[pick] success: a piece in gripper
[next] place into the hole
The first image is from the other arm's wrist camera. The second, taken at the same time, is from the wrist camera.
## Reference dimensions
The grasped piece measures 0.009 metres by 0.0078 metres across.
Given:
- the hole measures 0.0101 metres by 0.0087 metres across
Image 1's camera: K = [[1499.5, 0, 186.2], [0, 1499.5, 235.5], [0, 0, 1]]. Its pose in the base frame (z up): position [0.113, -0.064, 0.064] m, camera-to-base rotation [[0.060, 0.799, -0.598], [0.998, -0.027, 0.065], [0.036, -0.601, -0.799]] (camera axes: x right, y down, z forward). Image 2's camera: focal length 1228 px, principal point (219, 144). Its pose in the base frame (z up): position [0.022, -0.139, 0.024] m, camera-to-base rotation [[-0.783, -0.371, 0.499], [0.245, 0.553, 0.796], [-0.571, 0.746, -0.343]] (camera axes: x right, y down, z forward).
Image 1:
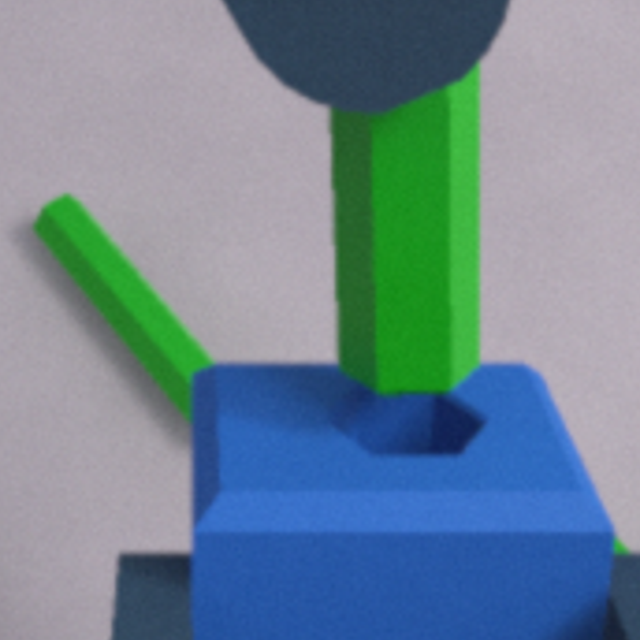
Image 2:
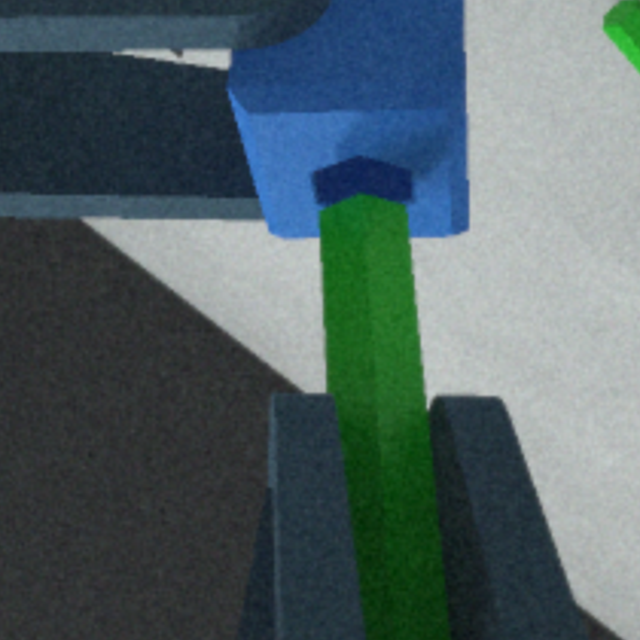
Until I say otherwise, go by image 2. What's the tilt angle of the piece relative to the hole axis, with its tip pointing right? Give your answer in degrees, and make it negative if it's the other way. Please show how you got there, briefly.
Tip at (362, 218)
30 mm back along its center line: (387, 550)
If it were straight, that would be at (353, 558)
The difference has a component of 33.1 px right
At about 13.37 px/mm, that's 33.1 / 13.37 = 2.5 mm
Its tail end leans asin(2.5 / 30) = 5° that way, so its tip points left
Answer: -5

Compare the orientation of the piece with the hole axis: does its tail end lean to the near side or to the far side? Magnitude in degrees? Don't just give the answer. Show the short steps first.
If it were straight, the piece would be seen about 60° from end-on
It's seen about 56° from end-on
Its tail end leans 60 - 56 = 4° to the near side, so its tip points to the far side
Answer: near side, 4°
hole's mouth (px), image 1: (406, 418)
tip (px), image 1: (409, 373)
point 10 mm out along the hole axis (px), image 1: (415, 275)
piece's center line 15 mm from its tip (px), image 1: (405, 142)
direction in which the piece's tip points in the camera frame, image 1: [0.06, 0.95, 0.29]
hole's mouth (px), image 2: (363, 187)
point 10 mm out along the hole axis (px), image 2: (361, 285)
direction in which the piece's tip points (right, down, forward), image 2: [0.01, -0.79, 0.61]
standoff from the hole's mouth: 3.2 mm
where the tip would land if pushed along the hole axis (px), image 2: (363, 187)
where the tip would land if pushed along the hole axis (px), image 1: (406, 418)

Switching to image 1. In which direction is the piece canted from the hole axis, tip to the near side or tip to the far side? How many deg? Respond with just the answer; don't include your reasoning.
near side, 4°

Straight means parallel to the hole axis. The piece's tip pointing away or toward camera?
toward
